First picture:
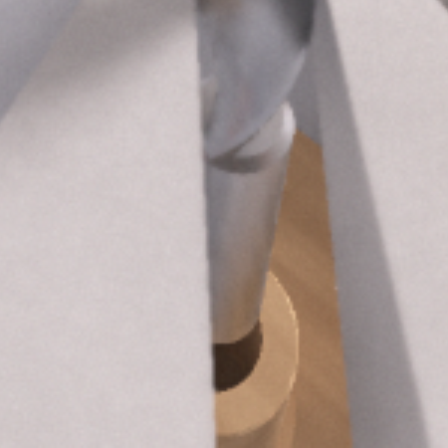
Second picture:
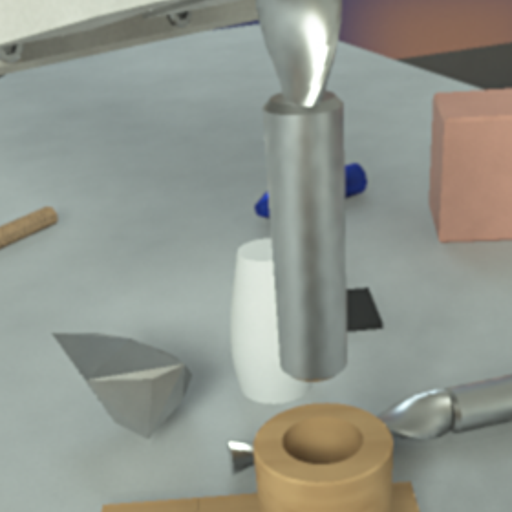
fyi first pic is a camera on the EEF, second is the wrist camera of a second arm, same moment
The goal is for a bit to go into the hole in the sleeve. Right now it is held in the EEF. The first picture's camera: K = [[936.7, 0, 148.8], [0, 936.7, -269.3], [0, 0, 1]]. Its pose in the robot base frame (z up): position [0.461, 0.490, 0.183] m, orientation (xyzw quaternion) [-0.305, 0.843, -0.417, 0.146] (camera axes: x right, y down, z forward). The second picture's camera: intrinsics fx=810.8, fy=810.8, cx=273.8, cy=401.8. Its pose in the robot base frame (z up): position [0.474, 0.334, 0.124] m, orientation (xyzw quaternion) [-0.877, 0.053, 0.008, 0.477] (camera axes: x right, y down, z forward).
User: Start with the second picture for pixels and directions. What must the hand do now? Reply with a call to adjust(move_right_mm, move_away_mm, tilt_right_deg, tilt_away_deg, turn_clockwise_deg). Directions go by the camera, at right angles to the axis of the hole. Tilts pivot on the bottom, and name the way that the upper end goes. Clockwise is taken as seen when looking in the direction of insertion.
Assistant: adjust(0.9, -0.7, 0, 0, 0)
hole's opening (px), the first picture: (210, 332)
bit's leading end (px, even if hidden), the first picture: (217, 298)
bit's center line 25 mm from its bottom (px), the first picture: (229, 199)
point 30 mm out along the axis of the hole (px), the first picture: (223, 226)
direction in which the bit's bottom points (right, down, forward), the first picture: [0.00, 0.79, 0.61]
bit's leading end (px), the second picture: (313, 368)
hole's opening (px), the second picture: (322, 439)
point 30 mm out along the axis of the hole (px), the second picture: (315, 277)
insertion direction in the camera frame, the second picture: [0.07, 0.84, 0.54]
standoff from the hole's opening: 13.8 mm
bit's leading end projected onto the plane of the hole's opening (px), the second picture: (316, 437)
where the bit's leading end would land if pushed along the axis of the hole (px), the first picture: (212, 342)
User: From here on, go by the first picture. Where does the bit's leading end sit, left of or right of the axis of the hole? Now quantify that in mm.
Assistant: 0.4 mm right
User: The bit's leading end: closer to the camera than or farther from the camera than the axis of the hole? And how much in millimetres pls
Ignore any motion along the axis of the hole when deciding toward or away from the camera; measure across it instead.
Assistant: 1.1 mm closer
